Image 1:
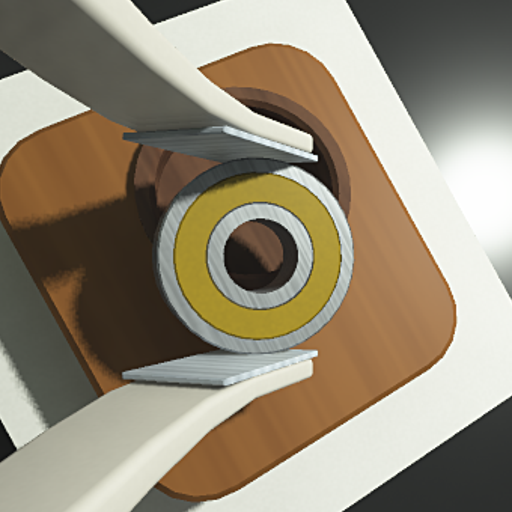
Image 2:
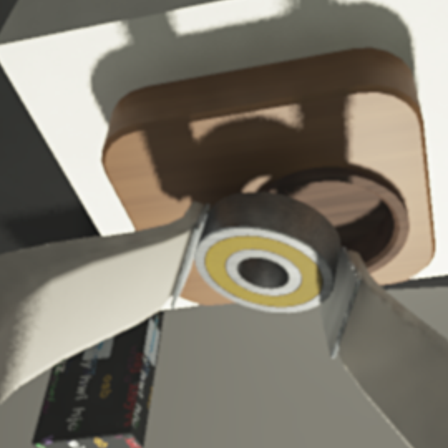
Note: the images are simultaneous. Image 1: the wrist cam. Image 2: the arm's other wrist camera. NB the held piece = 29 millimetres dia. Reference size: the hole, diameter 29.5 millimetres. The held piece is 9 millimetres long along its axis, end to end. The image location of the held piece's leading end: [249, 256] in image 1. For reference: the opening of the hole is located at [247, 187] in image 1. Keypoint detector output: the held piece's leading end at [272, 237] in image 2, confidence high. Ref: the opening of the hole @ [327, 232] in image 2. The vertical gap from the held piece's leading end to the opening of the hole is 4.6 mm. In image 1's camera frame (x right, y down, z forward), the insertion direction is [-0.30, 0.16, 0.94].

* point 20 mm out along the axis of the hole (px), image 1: [258, 150]
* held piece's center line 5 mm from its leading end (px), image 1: [255, 256]
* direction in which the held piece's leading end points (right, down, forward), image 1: [-0.41, 0.00, 0.91]
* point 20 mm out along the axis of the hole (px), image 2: [332, 308]
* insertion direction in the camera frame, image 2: [0.02, -0.68, 0.73]
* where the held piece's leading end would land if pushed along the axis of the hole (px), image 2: [272, 221]
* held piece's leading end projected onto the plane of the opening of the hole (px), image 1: [247, 260]

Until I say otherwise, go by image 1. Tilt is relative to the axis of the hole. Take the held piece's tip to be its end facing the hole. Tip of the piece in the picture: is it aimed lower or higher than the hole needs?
higher

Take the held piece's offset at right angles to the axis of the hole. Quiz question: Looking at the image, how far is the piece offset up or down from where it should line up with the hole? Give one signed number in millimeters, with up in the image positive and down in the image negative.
-12.5 mm

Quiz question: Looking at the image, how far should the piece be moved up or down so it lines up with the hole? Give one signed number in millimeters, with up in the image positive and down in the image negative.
+12.5 mm

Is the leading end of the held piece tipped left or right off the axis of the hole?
left

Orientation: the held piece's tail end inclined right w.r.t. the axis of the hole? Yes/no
yes

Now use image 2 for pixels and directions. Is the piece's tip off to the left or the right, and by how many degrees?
The right, 10.9°
